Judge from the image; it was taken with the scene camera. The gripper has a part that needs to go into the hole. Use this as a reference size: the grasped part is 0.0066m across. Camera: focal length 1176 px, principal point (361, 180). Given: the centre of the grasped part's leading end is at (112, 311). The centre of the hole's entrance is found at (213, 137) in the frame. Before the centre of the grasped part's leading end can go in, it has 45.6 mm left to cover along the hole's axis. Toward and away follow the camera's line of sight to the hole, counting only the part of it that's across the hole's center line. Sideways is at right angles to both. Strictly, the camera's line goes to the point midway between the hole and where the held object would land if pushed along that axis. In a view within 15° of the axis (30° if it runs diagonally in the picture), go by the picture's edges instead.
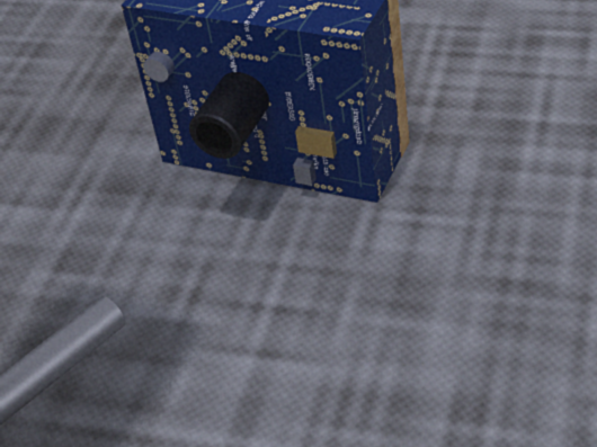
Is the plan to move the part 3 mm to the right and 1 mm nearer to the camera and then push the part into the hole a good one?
No. That move goes the wrong way. Swing the part's back end 17 deg to the right and 11 deg nearer to the camera, pivoting on its tip. Move the part 3 mm to the left and 1 mm nearer to the camera. Then slide it straight in.

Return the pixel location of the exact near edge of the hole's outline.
(221, 126)

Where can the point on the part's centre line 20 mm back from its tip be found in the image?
(21, 383)

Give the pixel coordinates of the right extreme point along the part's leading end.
(125, 325)

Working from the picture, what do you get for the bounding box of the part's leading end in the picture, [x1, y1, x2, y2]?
[100, 296, 125, 326]

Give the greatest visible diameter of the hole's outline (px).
40 px

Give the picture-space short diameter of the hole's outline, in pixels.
26 px

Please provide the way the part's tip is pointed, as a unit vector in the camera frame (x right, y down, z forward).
[0.65, -0.54, 0.53]

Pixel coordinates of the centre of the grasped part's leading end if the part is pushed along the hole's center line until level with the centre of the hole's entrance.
(224, 148)
